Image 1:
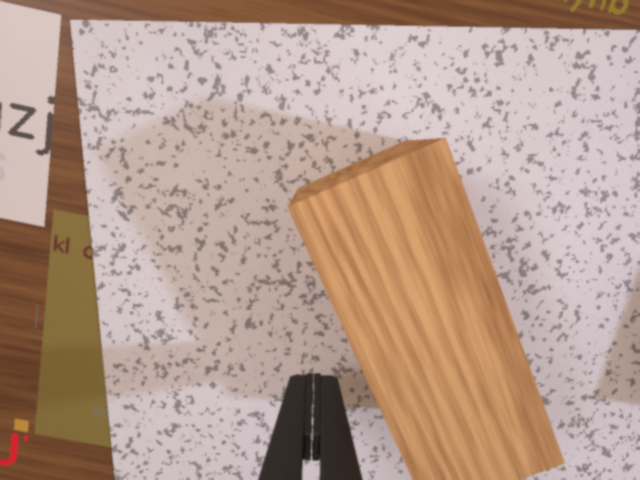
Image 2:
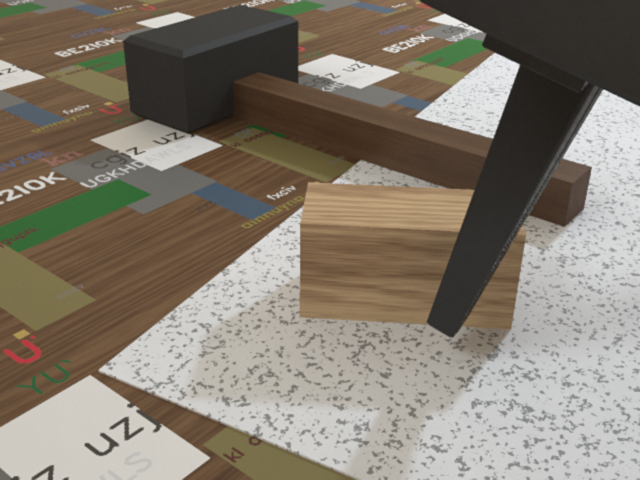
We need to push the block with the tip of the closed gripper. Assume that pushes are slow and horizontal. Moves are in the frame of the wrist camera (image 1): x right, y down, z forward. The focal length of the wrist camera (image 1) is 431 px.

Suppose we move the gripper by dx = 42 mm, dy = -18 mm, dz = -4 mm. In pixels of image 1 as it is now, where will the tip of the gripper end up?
(463, 326)

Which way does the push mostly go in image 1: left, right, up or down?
right

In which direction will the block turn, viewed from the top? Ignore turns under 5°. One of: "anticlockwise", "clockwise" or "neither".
anticlockwise
